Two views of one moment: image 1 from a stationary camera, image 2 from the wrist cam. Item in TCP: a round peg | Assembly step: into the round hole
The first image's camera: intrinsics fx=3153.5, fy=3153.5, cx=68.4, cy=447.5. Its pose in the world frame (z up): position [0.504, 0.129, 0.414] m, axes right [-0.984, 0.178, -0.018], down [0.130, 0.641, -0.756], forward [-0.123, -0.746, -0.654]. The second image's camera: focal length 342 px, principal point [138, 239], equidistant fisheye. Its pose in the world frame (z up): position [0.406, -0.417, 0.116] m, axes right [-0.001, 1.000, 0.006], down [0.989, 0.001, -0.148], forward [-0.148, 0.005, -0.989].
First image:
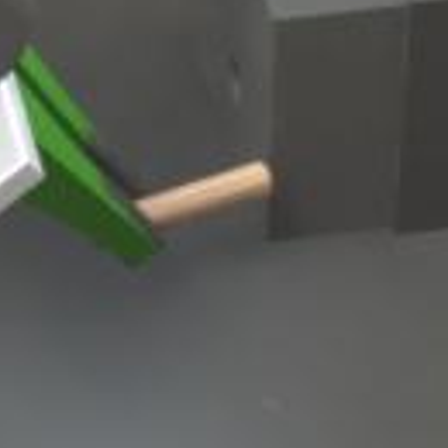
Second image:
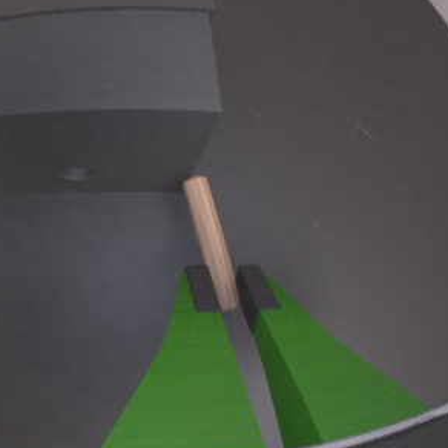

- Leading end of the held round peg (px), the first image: [266, 178]
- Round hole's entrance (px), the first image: [235, 80]
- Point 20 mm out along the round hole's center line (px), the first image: [145, 91]
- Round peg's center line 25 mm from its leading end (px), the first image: [160, 212]
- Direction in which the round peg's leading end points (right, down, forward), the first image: [0.91, -0.31, 0.28]
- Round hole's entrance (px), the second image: [76, 174]
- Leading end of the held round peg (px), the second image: [193, 178]
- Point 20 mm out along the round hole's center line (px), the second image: [73, 241]
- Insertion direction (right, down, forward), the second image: [0.00, -0.99, 0.15]
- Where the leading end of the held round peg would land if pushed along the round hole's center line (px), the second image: [193, 176]
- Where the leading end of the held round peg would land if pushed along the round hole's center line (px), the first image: [270, 177]
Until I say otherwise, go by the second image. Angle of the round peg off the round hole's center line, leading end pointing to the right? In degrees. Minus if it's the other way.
-14
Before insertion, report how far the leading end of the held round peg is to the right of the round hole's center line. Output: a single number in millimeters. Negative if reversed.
35.0
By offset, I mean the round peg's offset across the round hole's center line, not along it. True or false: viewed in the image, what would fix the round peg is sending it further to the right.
False
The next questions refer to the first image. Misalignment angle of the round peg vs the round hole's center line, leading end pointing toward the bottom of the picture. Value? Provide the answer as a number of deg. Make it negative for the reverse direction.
-10
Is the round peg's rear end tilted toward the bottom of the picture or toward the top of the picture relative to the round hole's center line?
Down
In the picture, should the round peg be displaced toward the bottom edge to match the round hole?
No
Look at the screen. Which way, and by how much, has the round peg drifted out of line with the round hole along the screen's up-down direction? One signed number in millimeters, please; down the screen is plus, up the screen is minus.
+21.6 mm
